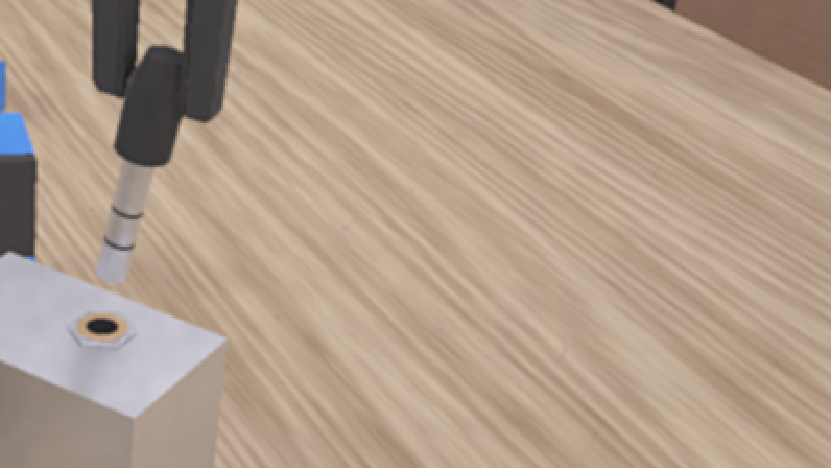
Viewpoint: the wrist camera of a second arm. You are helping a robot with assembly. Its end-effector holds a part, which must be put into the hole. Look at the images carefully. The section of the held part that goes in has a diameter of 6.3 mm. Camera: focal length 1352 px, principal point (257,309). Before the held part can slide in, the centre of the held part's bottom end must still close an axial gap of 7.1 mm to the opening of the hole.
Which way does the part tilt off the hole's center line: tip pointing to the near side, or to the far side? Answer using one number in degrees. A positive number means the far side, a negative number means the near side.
5

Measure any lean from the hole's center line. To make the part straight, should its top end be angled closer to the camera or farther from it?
It should be angled farther from the camera.

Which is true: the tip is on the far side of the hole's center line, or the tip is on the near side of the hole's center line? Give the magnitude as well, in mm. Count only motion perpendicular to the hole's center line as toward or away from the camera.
7.6 mm to the far side

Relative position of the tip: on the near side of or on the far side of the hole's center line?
far side
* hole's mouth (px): (102,326)
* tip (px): (110,276)
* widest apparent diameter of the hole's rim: 33 px
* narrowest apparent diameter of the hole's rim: 18 px
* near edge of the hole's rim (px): (101,335)
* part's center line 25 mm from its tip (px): (136,173)
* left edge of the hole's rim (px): (85,325)
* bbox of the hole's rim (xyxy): [85, 317, 118, 335]
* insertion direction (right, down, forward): [-0.10, 0.85, 0.52]
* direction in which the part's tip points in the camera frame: [-0.26, 0.78, 0.57]
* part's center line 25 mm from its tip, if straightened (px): (116,164)
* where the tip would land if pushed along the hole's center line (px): (109,306)
